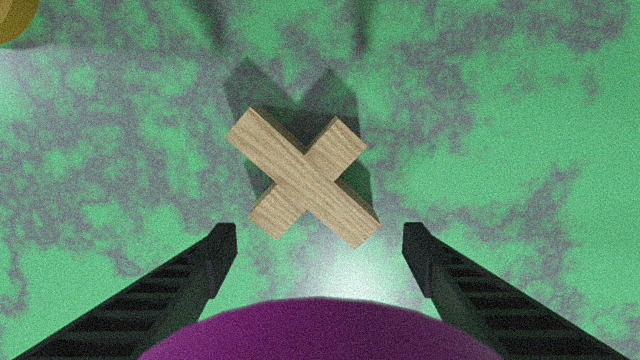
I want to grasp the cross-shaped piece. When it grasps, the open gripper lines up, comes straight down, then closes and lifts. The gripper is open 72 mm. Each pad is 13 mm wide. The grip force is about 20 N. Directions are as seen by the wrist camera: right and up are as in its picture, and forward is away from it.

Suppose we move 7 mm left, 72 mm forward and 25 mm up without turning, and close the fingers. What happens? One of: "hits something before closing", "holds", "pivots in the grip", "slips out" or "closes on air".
holds

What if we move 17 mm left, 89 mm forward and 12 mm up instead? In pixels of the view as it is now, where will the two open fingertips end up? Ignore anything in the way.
(245, 198) and (346, 198)

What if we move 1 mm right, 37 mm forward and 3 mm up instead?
(255, 220) and (386, 219)

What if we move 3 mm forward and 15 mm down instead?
(239, 271) and (400, 271)

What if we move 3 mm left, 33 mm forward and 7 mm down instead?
(246, 240) and (380, 239)

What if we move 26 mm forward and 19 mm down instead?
(249, 266) and (389, 266)

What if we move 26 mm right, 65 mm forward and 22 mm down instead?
(304, 255) and (417, 255)

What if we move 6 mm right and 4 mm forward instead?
(251, 237) and (412, 236)

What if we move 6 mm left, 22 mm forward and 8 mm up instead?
(236, 214) and (378, 214)
